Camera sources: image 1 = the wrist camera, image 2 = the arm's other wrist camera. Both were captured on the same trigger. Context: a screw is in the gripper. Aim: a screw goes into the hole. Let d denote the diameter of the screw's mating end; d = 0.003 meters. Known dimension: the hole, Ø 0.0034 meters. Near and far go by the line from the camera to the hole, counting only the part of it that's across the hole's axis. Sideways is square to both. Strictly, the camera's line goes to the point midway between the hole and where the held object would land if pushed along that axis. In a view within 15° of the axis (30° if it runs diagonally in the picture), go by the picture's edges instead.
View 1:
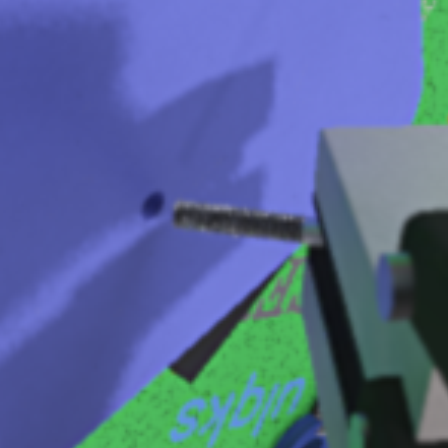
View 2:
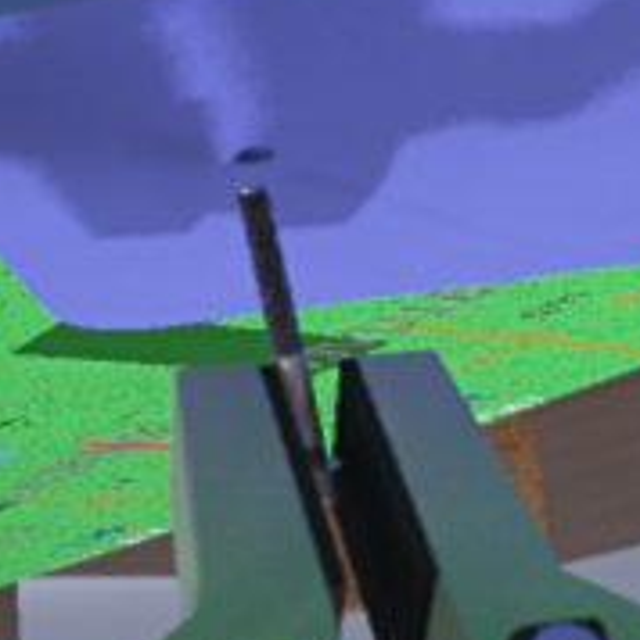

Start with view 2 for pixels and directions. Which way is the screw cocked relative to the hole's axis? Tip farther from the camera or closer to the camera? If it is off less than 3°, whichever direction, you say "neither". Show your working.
If it were straight, the screw would be seen about 69° from end-on
It's seen about 94° from end-on
Its back end leans 94 - 69 = 25° farther from the camera, so its tip points closer to the camera
=> closer

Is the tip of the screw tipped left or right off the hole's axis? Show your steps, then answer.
Tip at x=250, y=187
20 mm back along its center line: x=303, y=425
If it were straight, that would be at x=278, y=429
The difference has a component of 26.7 px right
At about 12.5 px/mm, that's 26.7 / 12.5 = 2.1 mm
Its back end leans asin(2.1 / 20) = 6° that way, so its tip points left
=> left

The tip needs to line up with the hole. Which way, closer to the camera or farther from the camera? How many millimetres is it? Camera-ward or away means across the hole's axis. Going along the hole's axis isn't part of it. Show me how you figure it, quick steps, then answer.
View 2: tip at x=250, y=187, hole at x=254, y=156
View 1: tip at x=176, y=214, hole at x=152, y=205
Let g be the gap along the axis, d the offset away from view 2's camera, and s the offset to the right in view 2
s ≈ -0.6 mm
In view 2 it looks 2.5 mm out along the axis: 0.93 g + 0.37 d = 2.5
In view 1 it looks -0.7 mm across the axis (down is positive): -0.85 d - 0.53 s = -0.7
Solving: g = 2.2 mm, d = 1.2 mm
=> 1.2 mm closer
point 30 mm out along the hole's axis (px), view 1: x=377, y=356
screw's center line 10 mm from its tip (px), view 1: x=268, y=225
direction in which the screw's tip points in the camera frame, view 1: [-0.87, -0.11, 0.48]
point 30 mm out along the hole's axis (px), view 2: x=295, y=526
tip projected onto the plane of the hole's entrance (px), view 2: x=247, y=162
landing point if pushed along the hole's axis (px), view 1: x=161, y=204

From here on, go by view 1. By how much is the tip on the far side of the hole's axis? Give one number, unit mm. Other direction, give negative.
1.2
